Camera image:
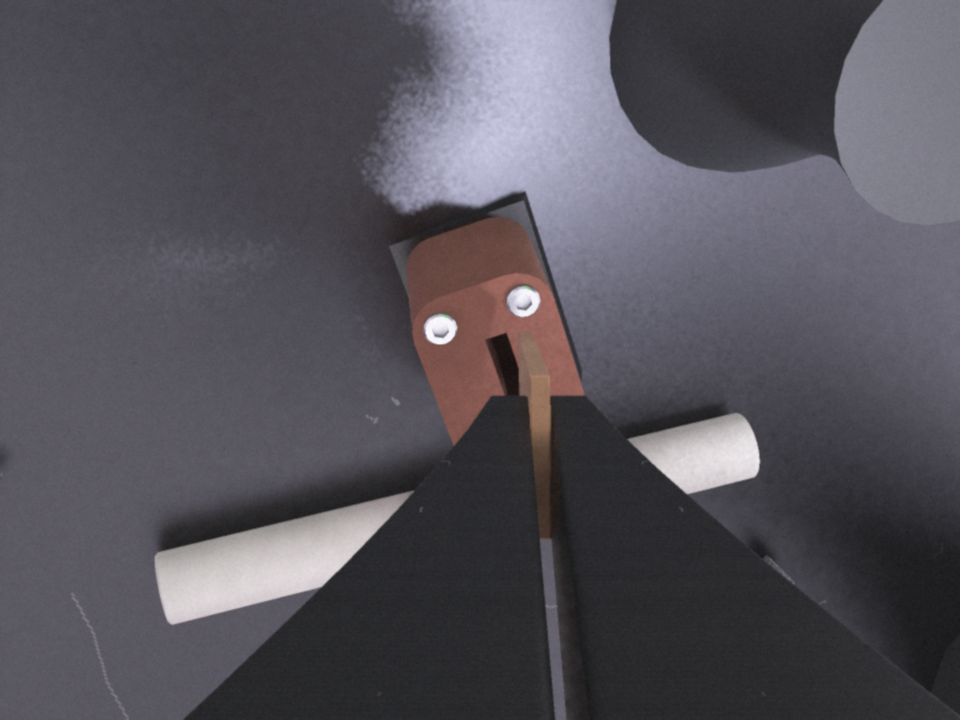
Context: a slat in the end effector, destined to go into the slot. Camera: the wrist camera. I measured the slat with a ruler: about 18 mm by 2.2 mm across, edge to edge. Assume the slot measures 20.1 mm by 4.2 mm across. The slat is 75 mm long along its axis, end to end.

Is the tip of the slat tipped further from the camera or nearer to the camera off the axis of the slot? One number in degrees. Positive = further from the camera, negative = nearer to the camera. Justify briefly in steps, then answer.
If it were straight, the slat would be seen about 27° from end-on
It's seen about 6° from end-on
Its rear end leans 27 - 6 = 21° nearer to the camera, so its tip points further from the camera
=> 21
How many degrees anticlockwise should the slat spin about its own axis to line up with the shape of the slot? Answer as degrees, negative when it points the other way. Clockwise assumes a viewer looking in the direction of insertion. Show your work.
Across its tip, its midline runs from [519, 384] to [531, 383]
Matched to the slot, that would run from [519, 385] to [531, 381]
So it's rolled about 18° clockwise
=> 18
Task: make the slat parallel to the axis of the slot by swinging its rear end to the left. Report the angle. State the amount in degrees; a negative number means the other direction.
-1
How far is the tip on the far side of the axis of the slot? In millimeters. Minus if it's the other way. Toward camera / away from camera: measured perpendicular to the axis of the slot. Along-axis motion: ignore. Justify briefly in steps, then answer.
Tip at [525, 383], slot at [511, 381]
Gap along the axis ≈ 15.8 mm
Pushed straight in, it lands at [514, 346]
Its miss has a component of 33.2 px nearer to the camera
Scale that way ≈ 4.79 px/mm
Offset = 33.2 / 4.79 = 6.9 mm
=> -6.9
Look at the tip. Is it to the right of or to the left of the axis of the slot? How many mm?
2.3 mm right
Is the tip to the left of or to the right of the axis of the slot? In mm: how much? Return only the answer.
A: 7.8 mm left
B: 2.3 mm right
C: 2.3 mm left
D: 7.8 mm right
B
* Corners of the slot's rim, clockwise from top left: [484, 339], [506, 332], [537, 422], [516, 429]
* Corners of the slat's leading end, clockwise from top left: [518, 332], [531, 331], [532, 435], [519, 435]
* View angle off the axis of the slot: 27°
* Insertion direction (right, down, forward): [-0.09, -0.42, 0.90]
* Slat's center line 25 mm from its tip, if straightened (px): [546, 455]
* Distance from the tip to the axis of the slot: 7.3 mm
